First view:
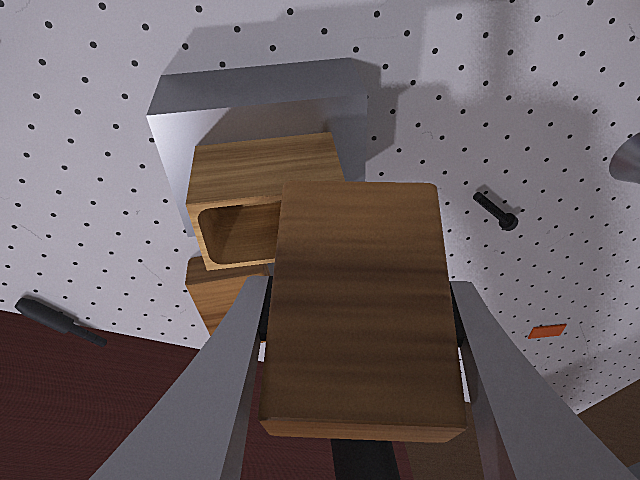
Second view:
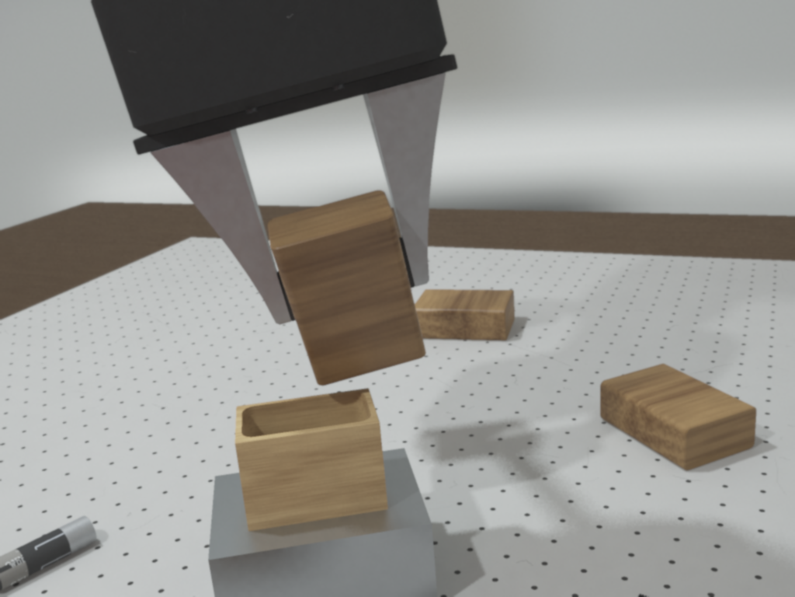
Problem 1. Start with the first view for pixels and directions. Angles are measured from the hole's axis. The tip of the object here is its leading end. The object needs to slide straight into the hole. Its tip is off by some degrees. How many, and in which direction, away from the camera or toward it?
14 degrees, toward the camera.
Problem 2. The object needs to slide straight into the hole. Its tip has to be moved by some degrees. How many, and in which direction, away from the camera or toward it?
14 degrees, away from the camera.
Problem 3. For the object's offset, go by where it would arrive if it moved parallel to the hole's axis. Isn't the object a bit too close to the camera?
Yes
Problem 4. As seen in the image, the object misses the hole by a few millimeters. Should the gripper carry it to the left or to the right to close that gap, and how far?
To the left, 32 mm
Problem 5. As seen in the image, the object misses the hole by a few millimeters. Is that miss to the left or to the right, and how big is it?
To the right, 32 mm
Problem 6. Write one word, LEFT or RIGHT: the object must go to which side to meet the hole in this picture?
LEFT
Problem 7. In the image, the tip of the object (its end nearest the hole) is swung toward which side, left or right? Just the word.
right
